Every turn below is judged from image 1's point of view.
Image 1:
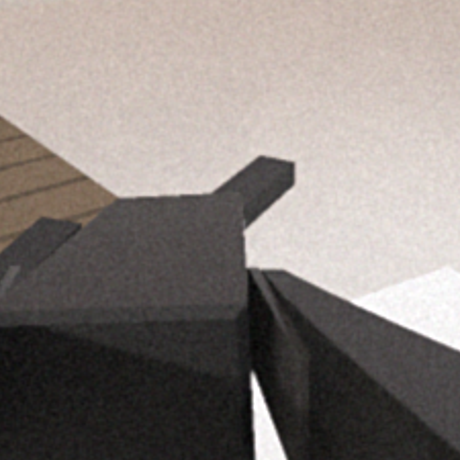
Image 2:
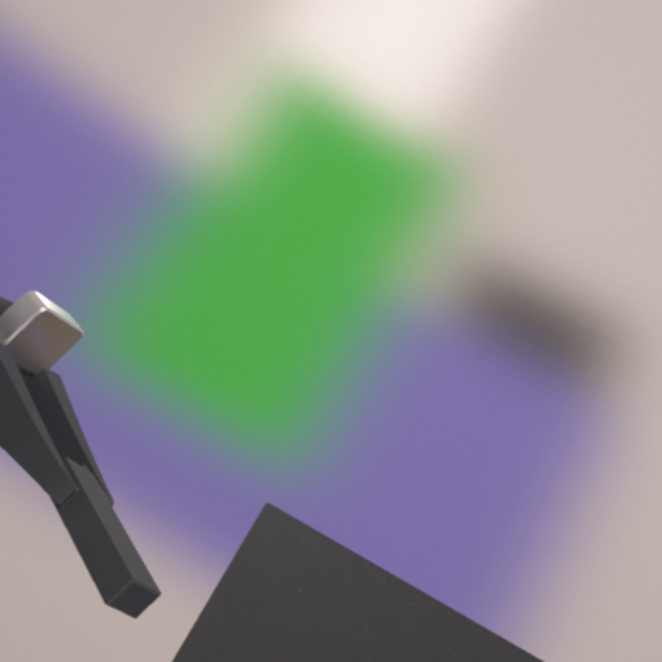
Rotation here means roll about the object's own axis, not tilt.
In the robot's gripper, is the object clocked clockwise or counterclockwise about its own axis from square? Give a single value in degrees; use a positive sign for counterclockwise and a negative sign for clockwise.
+4
